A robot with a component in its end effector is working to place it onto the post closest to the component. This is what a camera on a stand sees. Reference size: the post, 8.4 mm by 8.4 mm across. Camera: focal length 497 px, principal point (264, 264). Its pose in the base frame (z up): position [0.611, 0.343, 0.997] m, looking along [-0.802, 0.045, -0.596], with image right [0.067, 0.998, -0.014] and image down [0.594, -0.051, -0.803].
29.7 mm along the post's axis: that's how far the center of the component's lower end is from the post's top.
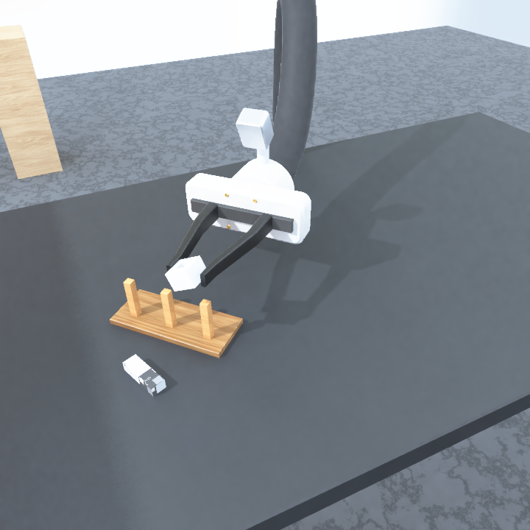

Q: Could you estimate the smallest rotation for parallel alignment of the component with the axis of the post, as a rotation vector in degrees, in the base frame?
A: [-22, 13, 0]
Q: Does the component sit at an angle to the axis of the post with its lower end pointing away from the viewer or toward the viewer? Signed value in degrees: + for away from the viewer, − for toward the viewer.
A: -16
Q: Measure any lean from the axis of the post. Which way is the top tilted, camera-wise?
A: Away from the camera.
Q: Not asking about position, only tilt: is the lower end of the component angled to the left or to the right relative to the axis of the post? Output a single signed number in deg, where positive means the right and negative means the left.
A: 20
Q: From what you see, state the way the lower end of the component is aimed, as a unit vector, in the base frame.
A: [0.22, 0.37, -0.90]
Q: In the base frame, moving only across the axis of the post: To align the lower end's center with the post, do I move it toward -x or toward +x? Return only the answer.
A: -x
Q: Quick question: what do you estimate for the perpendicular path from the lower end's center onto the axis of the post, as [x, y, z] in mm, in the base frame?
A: [-4.2, 9.8, 0.0]
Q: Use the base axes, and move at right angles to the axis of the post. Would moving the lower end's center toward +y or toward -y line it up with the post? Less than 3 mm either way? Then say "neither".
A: +y
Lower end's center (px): (191, 282)
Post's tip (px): (205, 302)
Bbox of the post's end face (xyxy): [199, 298, 210, 306]
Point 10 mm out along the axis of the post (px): (204, 294)
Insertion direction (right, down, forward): [0.01, 0.80, 0.60]
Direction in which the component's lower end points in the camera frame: [0.40, 0.84, 0.38]
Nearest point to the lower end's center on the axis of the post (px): (202, 278)
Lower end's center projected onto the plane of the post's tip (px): (194, 305)
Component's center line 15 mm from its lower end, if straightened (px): (190, 269)
